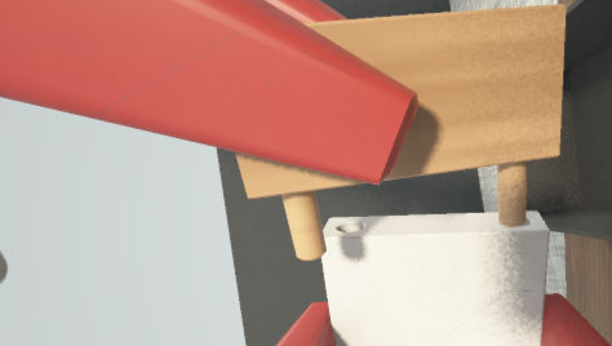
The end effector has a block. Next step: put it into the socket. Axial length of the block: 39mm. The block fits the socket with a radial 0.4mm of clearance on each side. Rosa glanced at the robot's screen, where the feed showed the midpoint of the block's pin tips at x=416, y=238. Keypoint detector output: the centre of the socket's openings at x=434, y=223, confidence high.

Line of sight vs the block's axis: 63°
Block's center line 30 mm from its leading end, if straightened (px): x=407, y=76
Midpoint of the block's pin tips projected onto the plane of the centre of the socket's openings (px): x=417, y=258
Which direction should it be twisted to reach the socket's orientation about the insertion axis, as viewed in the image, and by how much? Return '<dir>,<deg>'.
clockwise,11
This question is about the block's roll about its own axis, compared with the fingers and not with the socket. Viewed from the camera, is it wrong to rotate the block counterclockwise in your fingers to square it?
Yes
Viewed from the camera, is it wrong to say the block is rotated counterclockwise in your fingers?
No
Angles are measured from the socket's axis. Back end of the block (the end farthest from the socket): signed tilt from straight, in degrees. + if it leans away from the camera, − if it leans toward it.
-2°
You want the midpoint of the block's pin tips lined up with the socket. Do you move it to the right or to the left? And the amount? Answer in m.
Right, 0.0041 m
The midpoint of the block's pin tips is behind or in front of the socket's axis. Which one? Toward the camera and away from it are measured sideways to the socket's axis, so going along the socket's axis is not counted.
In front
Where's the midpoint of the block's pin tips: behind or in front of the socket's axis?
In front
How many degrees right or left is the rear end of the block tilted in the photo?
3° left.
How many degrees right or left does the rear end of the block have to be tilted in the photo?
3° right.
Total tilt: 4°
